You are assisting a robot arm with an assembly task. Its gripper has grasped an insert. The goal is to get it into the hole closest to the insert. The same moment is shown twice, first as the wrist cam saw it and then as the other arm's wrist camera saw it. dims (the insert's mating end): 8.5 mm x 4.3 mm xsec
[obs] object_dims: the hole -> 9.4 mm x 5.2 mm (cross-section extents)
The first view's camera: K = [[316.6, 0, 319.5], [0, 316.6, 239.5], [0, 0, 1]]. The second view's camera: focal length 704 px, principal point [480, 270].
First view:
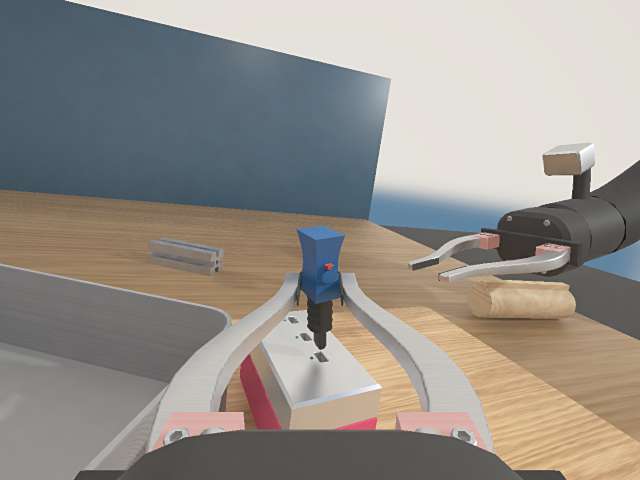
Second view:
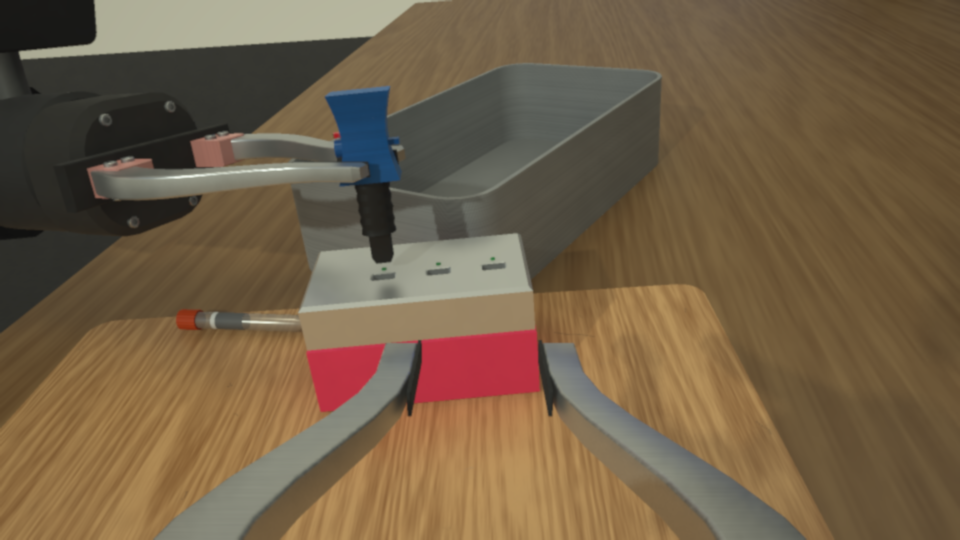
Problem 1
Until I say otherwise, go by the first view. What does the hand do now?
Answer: Swing the insert's top 6.9° right and 4.4° away from the camera, pivoting on its lower end. Shift the insert 1 mm right. Then slide it straight in.
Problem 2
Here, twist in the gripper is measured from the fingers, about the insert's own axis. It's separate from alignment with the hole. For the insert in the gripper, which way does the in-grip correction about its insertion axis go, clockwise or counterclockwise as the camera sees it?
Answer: clockwise
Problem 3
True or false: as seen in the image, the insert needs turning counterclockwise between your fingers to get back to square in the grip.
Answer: False
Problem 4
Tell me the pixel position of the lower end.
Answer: [319, 346]
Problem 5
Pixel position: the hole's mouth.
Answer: [321, 356]
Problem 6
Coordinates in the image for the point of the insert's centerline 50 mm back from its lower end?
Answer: [319, 261]
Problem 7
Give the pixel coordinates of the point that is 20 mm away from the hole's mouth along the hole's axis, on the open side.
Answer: [325, 324]
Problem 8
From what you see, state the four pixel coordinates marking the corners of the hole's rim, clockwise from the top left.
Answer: [313, 352], [321, 351], [329, 360], [320, 362]
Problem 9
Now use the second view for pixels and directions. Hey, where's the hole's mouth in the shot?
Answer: [383, 276]
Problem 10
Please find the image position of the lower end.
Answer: [383, 261]
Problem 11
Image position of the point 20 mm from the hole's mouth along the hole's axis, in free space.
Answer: [375, 230]
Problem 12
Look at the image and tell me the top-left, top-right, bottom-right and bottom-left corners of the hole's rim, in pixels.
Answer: [371, 274], [395, 272], [394, 278], [370, 280]
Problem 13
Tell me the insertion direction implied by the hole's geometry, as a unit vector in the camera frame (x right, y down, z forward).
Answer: [0.08, 0.88, 0.48]
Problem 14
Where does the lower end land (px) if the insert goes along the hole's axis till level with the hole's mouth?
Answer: [386, 274]
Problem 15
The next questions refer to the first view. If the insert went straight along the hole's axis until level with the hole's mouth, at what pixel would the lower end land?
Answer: [318, 355]
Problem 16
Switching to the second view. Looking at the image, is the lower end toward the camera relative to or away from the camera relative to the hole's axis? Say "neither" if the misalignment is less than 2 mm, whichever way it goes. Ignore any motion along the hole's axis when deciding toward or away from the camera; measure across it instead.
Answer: neither
